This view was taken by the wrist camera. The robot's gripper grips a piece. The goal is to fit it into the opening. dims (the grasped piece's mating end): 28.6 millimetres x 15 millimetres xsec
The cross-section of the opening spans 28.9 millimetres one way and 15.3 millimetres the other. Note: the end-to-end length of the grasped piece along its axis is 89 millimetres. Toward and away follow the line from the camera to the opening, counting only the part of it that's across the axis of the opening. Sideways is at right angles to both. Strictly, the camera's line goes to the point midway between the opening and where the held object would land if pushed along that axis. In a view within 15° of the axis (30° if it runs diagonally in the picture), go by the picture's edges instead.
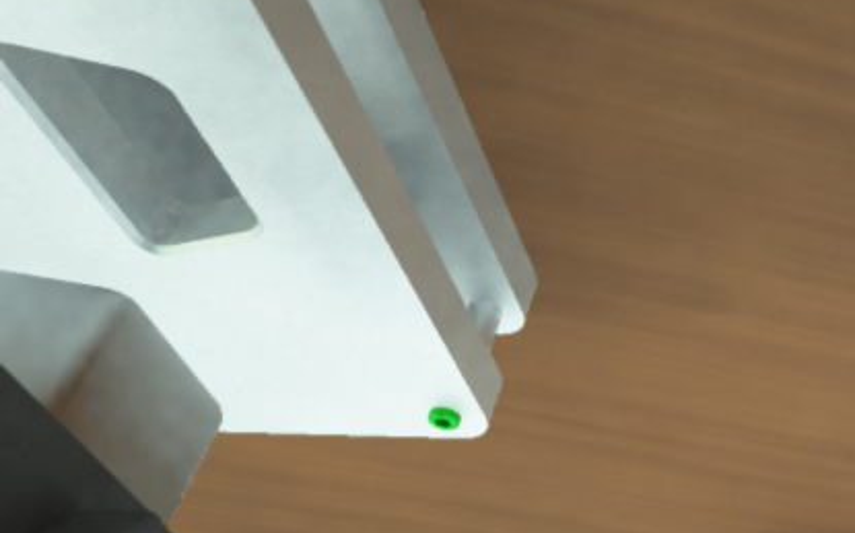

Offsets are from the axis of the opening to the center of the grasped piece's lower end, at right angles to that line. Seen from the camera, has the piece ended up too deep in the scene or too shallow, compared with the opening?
Too deep
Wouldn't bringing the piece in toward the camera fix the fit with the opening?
Yes
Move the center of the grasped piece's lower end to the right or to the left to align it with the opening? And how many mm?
7.4 mm left
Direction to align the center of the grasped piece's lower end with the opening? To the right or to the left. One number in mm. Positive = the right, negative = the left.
-7.4
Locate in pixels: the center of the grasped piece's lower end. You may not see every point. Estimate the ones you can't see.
[113, 356]
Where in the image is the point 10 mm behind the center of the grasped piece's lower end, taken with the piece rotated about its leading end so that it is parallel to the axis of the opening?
[64, 433]
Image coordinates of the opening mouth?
[142, 160]
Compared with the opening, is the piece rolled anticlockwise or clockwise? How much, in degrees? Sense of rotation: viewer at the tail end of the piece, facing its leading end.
0°
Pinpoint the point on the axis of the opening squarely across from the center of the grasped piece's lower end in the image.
[55, 285]
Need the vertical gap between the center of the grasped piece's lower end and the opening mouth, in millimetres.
18.3
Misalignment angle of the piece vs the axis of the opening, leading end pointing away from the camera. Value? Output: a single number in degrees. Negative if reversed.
2
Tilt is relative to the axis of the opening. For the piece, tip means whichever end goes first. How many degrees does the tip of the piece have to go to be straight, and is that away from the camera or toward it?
2°, toward the camera
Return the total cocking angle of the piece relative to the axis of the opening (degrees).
2
